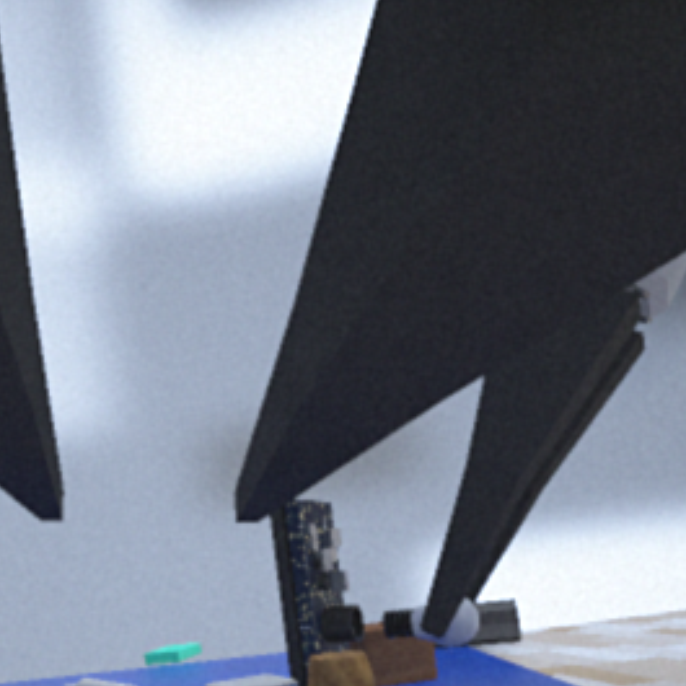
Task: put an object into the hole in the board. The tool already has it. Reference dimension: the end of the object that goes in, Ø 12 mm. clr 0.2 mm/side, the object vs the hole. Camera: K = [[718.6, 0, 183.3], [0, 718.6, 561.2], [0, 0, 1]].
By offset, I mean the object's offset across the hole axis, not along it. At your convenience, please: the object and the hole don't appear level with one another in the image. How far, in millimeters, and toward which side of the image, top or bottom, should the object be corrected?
Toward the top, 1.6 mm
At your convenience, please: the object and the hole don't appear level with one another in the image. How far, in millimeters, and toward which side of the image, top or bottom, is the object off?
Toward the bottom, 1.6 mm
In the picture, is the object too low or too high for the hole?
It's too low in the picture.
